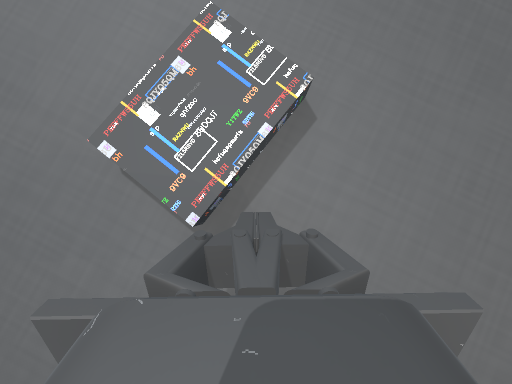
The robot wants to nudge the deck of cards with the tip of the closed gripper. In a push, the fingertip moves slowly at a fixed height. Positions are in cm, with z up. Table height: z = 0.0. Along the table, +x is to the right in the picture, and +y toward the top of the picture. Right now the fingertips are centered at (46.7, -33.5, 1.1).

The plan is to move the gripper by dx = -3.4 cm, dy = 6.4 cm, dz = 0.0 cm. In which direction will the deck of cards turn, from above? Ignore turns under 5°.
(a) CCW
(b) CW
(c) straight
b

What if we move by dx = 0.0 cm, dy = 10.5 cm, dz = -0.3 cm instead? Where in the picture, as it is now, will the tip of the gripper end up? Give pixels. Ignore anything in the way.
(256, 41)

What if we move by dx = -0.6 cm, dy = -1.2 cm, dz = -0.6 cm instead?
(244, 253)
